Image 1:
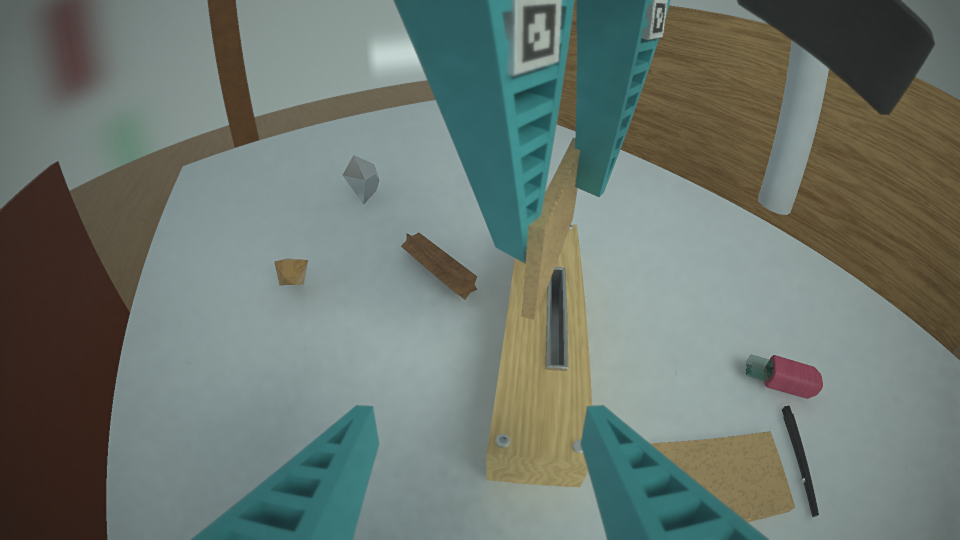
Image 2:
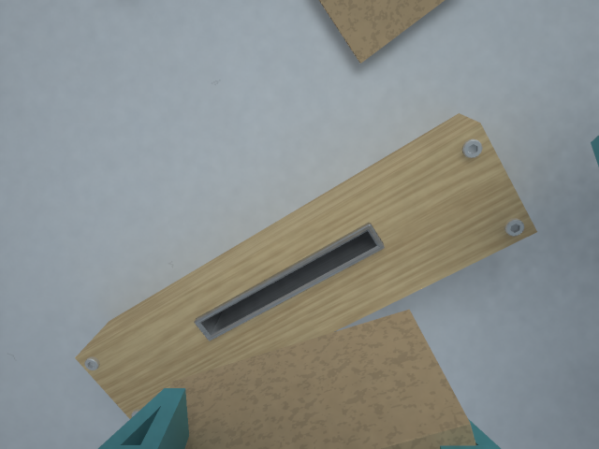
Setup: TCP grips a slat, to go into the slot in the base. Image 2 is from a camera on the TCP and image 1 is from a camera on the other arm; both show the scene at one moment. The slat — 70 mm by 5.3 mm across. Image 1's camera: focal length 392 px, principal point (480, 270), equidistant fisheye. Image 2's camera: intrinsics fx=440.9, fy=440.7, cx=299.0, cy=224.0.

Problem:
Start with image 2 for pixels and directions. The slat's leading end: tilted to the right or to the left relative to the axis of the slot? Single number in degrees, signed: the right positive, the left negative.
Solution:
-4.8
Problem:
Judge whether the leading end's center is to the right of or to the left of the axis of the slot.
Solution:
Right
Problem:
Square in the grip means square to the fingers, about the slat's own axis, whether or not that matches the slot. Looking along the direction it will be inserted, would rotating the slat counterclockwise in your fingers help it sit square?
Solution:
No
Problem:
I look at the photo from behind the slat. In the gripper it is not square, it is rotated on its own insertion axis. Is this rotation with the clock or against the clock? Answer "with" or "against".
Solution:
against
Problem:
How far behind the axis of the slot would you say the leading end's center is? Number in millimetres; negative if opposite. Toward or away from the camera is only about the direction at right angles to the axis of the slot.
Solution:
1.8
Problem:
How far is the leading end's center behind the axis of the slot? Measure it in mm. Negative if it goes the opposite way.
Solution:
1.8
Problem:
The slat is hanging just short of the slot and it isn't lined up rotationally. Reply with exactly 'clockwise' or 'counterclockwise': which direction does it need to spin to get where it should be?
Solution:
counterclockwise
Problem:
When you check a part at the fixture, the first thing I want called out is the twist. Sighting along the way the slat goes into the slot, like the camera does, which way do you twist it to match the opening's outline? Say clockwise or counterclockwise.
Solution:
counterclockwise
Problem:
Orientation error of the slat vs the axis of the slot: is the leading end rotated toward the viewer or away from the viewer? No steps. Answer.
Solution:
Away
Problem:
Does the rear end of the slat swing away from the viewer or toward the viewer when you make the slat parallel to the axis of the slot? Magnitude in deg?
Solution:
5.8 degrees away
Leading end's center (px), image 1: (551, 260)
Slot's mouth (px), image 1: (557, 310)
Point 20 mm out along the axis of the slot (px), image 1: (562, 278)
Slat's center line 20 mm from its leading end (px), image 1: (555, 225)
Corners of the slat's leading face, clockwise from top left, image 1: (563, 216), (573, 218), (534, 320), (521, 316)
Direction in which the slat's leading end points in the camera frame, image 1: [0.02, 0.72, 0.70]
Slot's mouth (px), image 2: (283, 287)
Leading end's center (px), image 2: (291, 353)
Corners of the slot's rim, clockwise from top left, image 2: (200, 323), (367, 231), (377, 246), (209, 336)
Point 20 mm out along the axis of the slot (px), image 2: (274, 318)
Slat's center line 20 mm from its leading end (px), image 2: (289, 399)
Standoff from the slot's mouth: 32.4 mm
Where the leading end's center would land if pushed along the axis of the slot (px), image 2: (302, 296)
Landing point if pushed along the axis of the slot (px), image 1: (544, 314)
